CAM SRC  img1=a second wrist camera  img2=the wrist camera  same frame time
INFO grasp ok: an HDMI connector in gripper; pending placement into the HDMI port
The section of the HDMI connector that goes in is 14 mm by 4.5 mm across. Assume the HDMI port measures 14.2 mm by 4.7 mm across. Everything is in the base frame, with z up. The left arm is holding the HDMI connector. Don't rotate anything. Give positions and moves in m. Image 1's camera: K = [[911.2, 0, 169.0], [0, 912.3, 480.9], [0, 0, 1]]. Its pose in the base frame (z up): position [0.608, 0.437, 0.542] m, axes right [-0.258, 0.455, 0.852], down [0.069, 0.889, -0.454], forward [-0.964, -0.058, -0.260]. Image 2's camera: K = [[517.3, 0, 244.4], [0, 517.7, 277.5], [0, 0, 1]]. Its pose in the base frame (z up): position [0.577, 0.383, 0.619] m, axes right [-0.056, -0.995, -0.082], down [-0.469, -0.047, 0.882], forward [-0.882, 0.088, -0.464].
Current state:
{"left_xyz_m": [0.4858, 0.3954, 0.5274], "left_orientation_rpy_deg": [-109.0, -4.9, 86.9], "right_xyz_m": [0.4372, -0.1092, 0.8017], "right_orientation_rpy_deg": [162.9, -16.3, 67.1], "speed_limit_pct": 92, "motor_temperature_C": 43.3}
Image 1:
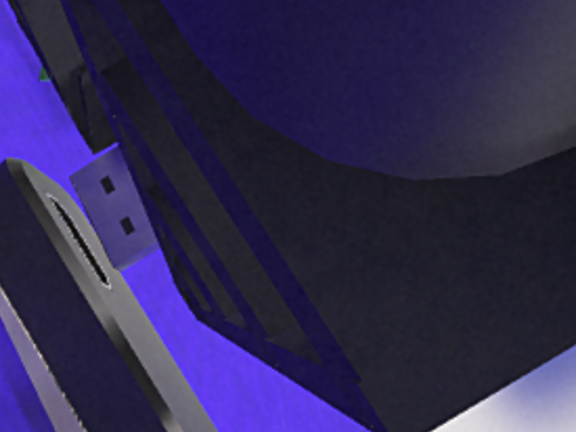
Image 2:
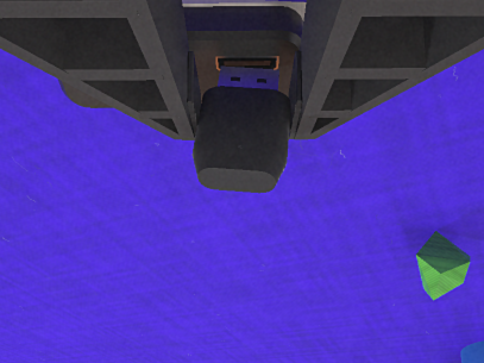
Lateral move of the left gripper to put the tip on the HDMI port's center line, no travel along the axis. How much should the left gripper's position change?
[0.0003, 0.0007, 0.0001]
